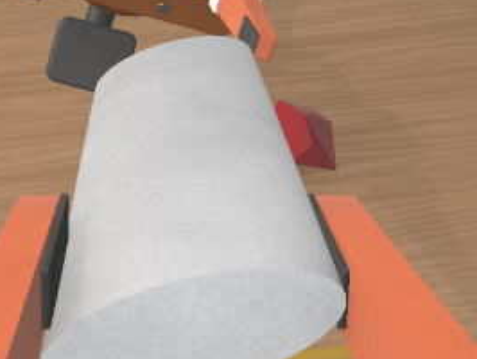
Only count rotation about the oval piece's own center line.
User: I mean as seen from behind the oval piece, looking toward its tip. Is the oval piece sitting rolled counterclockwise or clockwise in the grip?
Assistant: Counterclockwise
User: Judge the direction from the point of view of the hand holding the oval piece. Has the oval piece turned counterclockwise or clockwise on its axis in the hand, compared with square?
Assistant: Counterclockwise
